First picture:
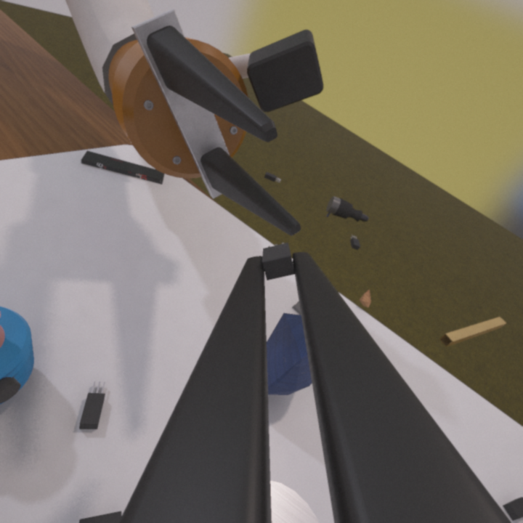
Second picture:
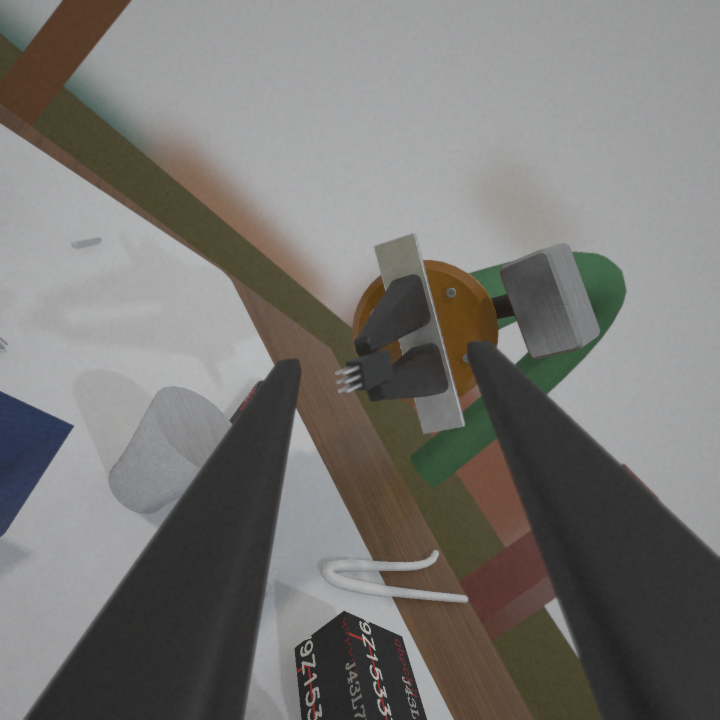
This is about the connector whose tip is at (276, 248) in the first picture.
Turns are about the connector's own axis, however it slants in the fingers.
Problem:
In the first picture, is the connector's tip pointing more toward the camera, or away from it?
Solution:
Away
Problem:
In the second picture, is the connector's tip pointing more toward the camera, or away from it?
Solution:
Toward
